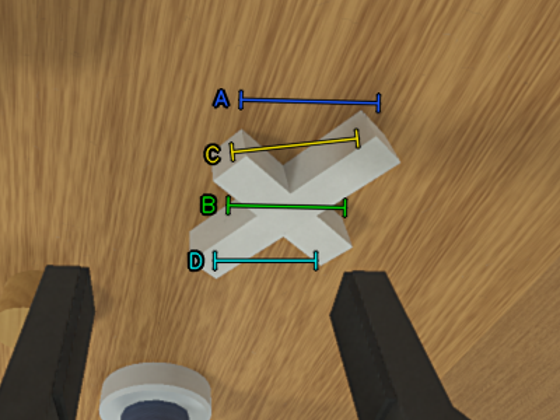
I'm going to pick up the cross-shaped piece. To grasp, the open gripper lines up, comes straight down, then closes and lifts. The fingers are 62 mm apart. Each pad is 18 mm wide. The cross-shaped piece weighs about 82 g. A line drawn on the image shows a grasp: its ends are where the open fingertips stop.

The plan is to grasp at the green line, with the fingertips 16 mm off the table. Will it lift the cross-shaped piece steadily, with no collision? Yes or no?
Yes
